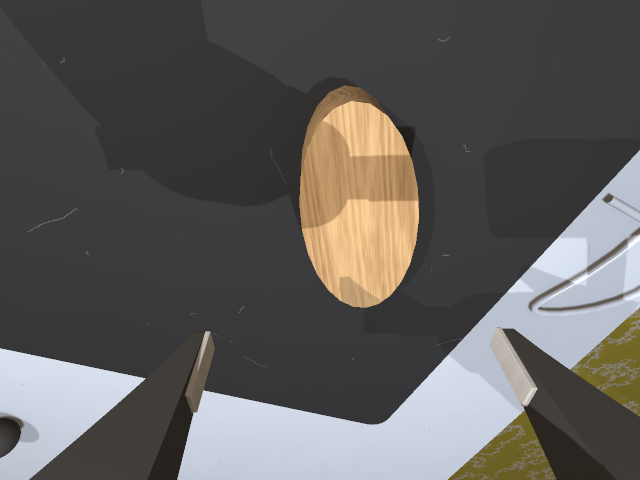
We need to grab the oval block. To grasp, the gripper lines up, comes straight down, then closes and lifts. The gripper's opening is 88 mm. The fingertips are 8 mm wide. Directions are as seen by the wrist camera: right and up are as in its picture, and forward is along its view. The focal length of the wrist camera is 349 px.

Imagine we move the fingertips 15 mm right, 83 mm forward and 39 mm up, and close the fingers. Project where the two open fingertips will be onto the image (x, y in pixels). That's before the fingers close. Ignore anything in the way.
(285, 225) and (444, 224)

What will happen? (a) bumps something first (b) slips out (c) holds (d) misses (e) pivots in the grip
d

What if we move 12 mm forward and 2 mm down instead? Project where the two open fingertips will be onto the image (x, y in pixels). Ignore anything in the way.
(223, 336) and (475, 332)

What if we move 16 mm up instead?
(213, 288) and (492, 285)

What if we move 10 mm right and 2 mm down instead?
(244, 345) and (523, 341)

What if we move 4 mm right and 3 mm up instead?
(225, 330) and (504, 326)

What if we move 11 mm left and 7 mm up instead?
(178, 317) and (458, 314)

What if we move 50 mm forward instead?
(246, 308) and (438, 306)

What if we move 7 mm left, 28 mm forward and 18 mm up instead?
(217, 273) and (439, 270)

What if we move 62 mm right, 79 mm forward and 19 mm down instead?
(372, 333) and (534, 331)
